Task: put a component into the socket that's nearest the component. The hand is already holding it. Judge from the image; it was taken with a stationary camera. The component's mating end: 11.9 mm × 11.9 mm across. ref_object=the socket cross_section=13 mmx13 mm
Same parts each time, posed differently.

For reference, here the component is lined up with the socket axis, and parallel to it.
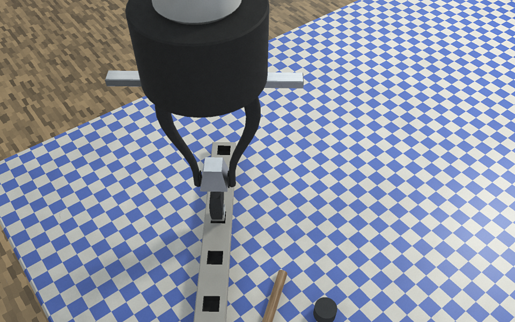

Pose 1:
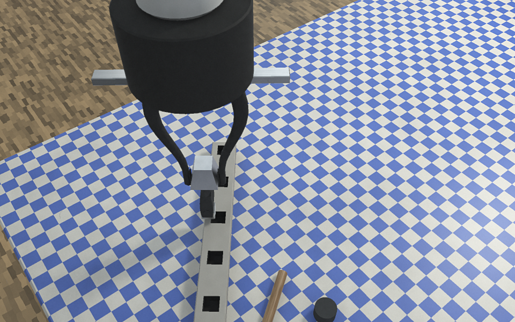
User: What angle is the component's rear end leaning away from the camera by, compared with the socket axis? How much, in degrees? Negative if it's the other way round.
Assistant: -1
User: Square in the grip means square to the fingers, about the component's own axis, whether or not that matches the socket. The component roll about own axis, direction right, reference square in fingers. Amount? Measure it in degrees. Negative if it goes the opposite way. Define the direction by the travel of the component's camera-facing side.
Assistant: 0
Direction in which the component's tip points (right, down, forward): [-0.01, 0.66, 0.75]

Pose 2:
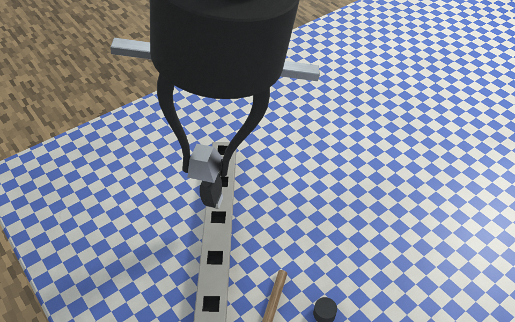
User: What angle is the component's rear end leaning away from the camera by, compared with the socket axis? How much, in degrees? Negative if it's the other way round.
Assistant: -4
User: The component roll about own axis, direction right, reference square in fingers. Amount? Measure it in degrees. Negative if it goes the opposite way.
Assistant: -15
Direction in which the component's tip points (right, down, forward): [0.07, 0.61, 0.79]

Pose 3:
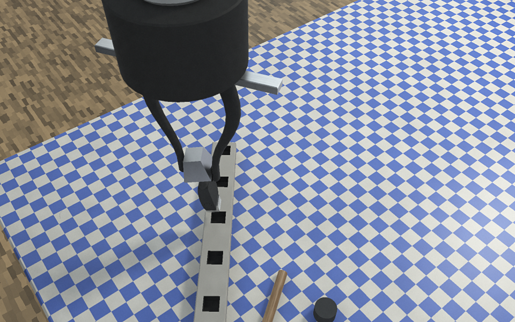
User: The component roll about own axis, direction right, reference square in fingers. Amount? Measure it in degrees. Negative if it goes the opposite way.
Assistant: +17
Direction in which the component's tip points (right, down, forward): [0.17, 0.66, 0.74]

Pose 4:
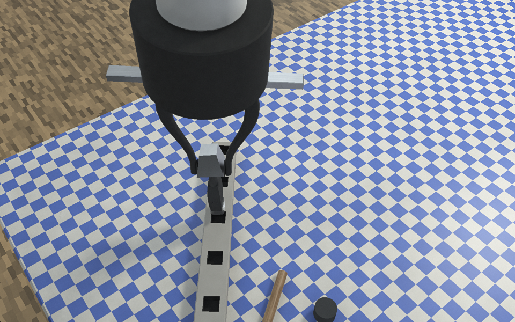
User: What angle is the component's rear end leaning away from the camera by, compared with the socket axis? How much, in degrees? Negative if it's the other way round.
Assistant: +9
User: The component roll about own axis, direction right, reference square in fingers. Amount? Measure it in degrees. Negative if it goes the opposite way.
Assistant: -1
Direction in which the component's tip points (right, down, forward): [0.06, 0.76, 0.64]
